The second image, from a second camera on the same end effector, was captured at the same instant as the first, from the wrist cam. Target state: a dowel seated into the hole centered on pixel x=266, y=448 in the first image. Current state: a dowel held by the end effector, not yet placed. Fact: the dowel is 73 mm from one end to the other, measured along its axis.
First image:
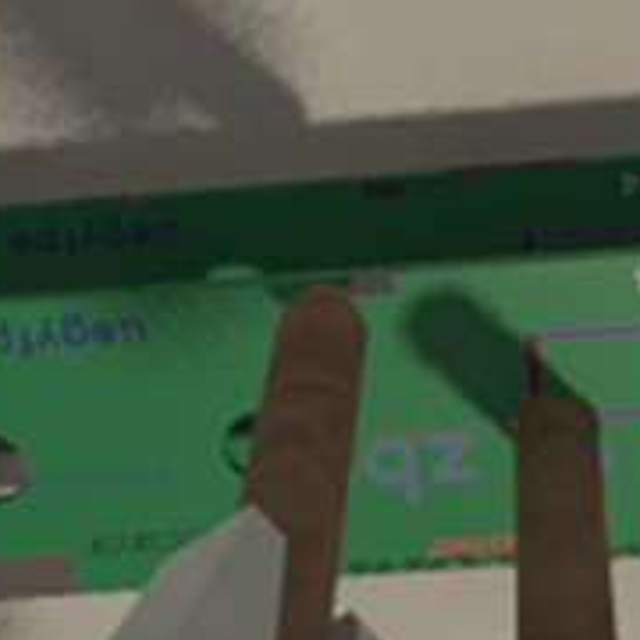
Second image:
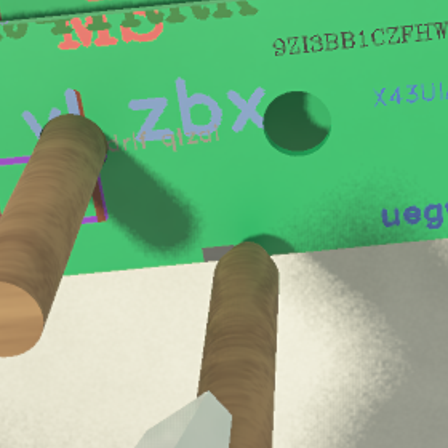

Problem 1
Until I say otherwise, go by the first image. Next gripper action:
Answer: Move the dowel 3 mm left and 20 mm to the far side. Then push it straight in.
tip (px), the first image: (326, 308)
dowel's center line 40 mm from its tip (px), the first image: (287, 540)
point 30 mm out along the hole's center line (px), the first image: (232, 620)
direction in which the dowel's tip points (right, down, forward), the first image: [0.02, -0.52, 0.85]
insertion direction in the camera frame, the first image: [0.02, -0.52, 0.85]
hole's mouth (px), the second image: (297, 124)
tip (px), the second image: (248, 259)
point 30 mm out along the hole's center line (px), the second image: (295, 214)
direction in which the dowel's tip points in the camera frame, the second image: [-0.03, -0.49, 0.87]
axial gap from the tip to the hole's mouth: 4 mm
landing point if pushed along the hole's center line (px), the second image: (249, 248)
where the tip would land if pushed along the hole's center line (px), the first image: (328, 292)
